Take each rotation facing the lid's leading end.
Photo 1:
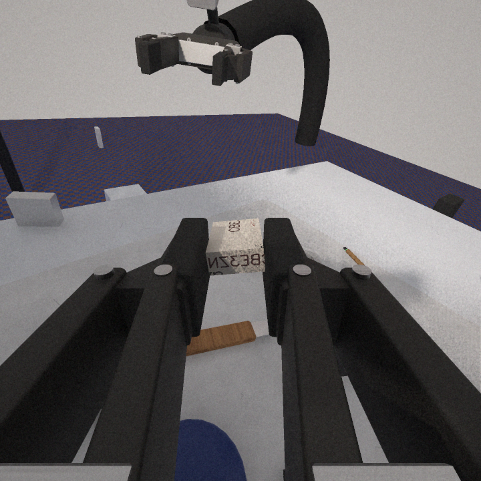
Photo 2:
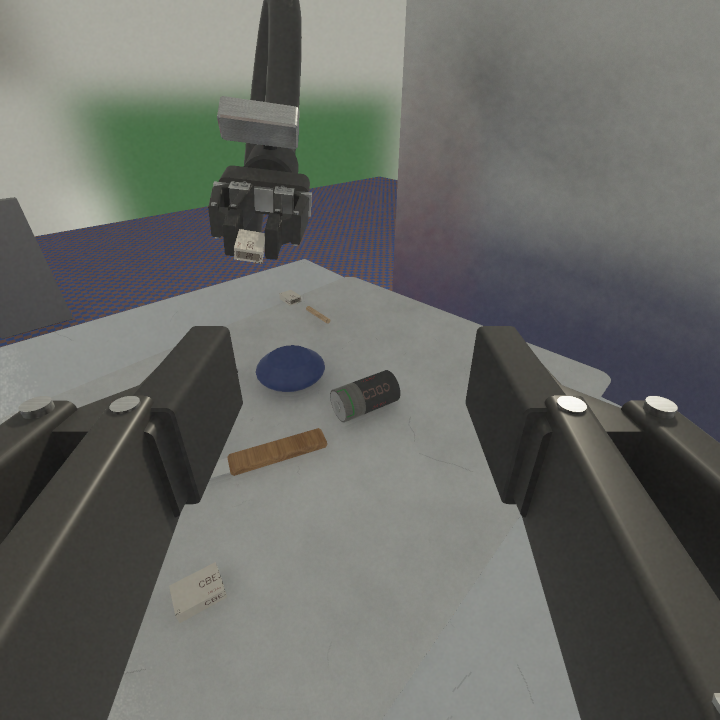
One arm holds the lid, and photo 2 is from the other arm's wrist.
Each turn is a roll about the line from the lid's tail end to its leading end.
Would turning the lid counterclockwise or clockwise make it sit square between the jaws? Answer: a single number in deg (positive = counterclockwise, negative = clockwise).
5

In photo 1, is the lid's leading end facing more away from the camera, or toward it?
Away
